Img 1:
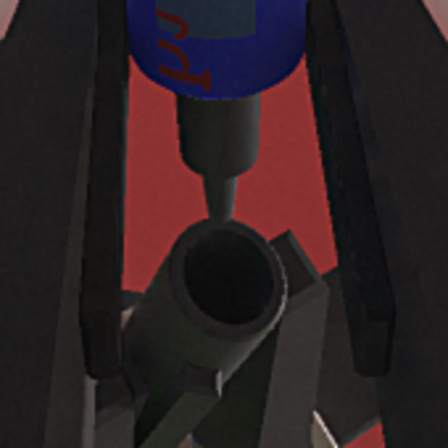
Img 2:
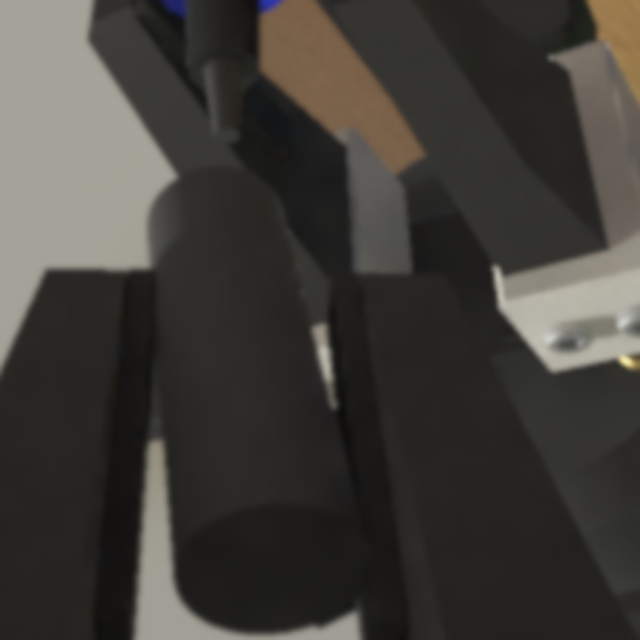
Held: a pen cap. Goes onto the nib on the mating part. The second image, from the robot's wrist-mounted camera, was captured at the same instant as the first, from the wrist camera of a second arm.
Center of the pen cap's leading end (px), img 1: [228, 275]
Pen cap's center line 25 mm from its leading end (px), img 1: [161, 368]
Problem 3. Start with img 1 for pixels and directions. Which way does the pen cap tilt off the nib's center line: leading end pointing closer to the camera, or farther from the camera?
Closer
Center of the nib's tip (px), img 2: [226, 135]
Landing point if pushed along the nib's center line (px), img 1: [227, 202]
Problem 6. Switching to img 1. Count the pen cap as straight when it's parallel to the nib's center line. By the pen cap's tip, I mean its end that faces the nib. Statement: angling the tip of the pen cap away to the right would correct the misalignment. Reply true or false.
false
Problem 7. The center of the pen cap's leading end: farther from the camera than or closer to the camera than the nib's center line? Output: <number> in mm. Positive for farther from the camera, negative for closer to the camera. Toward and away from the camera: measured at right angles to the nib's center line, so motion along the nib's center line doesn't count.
1
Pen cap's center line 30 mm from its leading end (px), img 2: [262, 513]
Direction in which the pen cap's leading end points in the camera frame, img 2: [-0.04, -0.50, 0.86]
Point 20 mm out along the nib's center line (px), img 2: [232, 349]
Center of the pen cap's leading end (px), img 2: [214, 222]
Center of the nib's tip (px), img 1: [220, 213]
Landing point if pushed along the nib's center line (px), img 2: [212, 131]
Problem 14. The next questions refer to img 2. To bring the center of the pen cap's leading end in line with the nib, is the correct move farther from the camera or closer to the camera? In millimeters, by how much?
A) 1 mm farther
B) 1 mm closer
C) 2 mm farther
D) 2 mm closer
A
